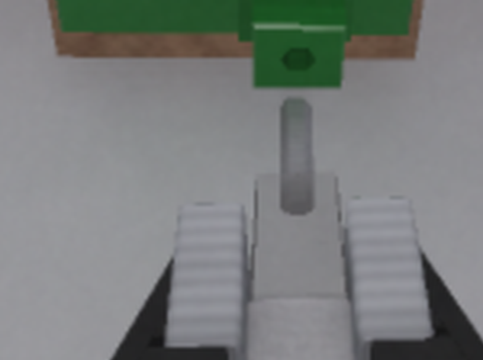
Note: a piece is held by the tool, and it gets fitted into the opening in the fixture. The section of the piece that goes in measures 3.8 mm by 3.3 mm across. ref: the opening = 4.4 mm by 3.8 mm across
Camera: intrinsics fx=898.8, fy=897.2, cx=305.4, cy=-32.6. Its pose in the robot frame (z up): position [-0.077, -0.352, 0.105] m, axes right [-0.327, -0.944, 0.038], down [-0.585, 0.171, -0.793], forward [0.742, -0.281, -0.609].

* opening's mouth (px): [298, 59]
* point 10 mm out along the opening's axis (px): [300, 121]
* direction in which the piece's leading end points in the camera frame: [-0.02, -0.75, 0.66]
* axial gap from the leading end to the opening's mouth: 5 mm
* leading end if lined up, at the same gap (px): [299, 88]
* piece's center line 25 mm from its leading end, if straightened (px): [301, 294]
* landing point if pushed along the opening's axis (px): [294, 77]
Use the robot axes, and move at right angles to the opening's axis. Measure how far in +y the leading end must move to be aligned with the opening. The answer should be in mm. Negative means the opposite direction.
0
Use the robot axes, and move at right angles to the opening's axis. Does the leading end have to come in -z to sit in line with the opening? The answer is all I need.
no
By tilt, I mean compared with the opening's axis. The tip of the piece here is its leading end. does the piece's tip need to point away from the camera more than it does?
yes
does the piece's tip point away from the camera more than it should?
no
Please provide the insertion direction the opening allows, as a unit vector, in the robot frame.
[0.95, -0.30, 0.00]
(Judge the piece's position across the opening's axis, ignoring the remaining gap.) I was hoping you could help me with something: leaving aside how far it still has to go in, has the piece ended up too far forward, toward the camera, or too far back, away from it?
back
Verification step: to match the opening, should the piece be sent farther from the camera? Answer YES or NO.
NO
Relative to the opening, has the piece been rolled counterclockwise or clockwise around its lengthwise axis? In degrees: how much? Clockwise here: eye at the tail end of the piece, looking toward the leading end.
Unclear from this view: probably between 17° clockwise and 17° counterclockwise. A closer look or another angle would help.
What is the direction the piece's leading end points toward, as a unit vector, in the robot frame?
[0.94, -0.29, 0.19]
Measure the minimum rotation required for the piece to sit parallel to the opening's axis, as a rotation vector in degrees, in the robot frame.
[3, 10, 0]
